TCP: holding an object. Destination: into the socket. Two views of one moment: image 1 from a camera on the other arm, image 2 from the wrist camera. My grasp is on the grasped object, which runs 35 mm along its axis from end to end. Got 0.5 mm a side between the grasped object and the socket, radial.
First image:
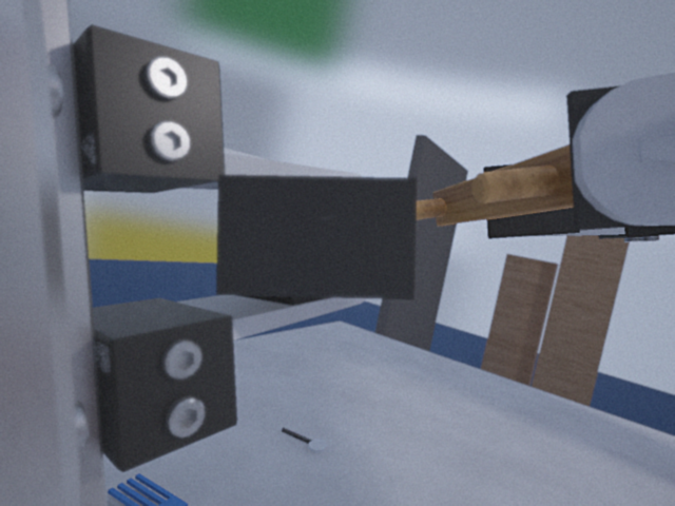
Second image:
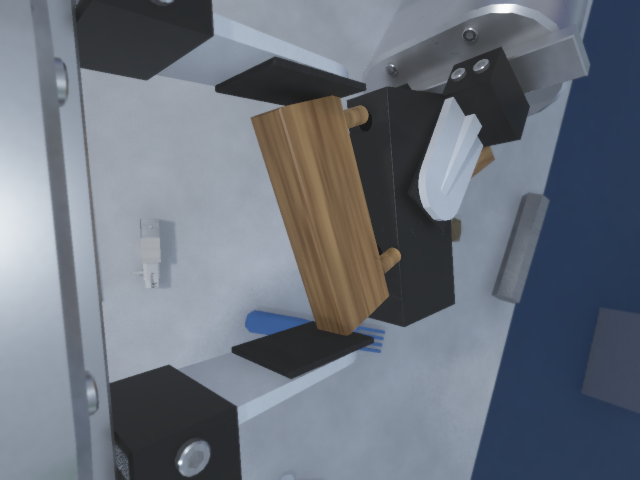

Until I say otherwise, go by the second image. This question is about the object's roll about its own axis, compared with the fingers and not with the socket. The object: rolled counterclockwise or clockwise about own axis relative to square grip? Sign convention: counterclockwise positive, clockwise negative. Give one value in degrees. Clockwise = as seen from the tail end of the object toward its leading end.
+2

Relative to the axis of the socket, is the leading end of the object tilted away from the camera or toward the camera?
away

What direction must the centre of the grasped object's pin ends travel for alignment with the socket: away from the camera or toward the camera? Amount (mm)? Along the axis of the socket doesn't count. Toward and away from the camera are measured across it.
9.7 mm away

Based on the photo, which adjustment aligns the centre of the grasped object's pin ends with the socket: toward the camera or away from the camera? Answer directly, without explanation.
away

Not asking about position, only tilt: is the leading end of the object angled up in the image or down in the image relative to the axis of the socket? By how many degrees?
14 degrees up

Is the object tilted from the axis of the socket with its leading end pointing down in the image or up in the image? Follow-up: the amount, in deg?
14 degrees up
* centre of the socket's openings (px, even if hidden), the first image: x=398, y=248
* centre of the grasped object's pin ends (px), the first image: x=426, y=203
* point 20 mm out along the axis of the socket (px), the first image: x=492, y=250
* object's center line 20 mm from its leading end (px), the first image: x=509, y=193
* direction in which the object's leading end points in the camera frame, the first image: [-0.97, 0.14, -0.21]
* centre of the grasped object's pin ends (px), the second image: x=379, y=188
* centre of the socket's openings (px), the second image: x=369, y=189
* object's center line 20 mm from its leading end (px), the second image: x=338, y=211
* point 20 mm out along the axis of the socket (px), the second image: x=321, y=194
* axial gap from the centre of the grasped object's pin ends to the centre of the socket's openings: 5.8 mm
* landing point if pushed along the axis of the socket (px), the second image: x=392, y=186
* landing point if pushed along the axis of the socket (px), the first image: x=399, y=203

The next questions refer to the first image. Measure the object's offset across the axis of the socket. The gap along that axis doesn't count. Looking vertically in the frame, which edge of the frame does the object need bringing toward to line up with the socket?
The bottom edge

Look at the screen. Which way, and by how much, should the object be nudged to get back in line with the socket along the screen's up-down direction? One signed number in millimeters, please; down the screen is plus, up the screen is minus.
+9.7 mm
